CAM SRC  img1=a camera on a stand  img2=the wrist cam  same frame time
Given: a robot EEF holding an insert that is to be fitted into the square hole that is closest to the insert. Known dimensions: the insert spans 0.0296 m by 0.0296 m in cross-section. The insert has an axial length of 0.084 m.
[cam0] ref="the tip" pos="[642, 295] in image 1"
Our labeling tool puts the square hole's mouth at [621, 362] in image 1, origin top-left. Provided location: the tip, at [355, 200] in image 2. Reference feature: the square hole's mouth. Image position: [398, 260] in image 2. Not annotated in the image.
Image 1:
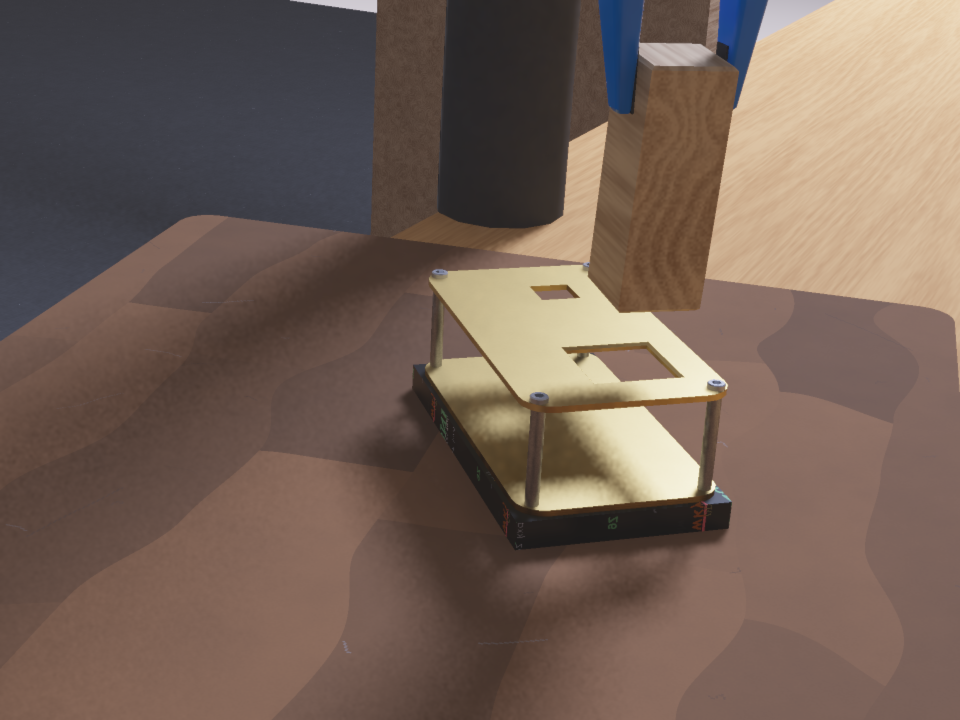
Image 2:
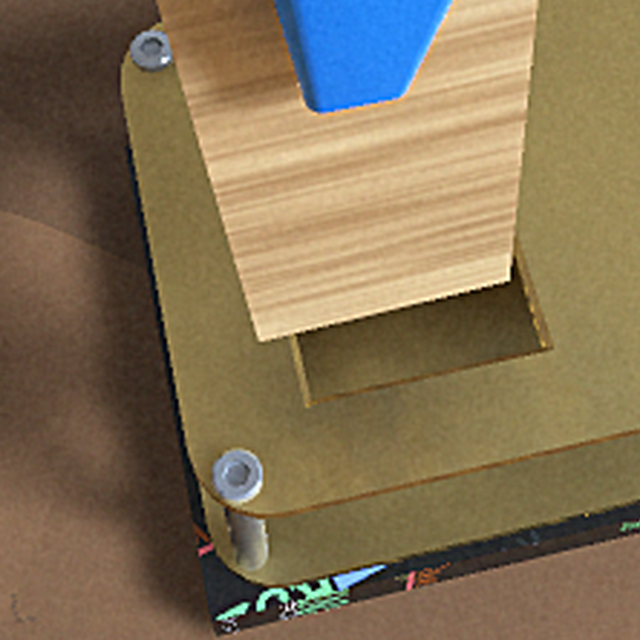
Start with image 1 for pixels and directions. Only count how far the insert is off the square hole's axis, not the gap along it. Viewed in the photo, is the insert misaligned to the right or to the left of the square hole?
Right

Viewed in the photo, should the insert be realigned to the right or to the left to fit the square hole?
Left

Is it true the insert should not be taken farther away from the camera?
No

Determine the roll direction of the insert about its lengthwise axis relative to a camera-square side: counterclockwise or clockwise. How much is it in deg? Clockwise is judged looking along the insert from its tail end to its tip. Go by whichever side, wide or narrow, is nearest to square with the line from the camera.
counterclockwise, 24.9°

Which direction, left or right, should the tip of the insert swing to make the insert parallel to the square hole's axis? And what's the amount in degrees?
right, 2.7°

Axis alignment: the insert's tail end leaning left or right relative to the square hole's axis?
right

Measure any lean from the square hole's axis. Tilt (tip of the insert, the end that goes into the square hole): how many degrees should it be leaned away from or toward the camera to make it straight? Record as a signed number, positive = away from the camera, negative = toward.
-2.7°

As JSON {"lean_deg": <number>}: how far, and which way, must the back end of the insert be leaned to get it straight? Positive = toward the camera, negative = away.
{"lean_deg": -2.7}
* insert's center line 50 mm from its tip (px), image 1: [663, 155]
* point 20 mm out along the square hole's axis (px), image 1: [626, 308]
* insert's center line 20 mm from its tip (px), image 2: [346, 128]
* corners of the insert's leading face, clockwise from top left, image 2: [222, 127], [435, 77], [496, 277], [268, 333]
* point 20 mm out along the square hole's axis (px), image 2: [403, 197]
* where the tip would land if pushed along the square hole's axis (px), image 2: [353, 287]
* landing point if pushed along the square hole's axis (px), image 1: [635, 369]

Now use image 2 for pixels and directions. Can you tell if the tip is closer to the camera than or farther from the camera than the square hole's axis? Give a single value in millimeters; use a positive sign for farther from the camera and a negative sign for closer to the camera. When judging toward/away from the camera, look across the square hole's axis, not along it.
-4.2

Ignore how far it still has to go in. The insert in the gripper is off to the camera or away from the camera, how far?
To the camera, 4.2 mm.
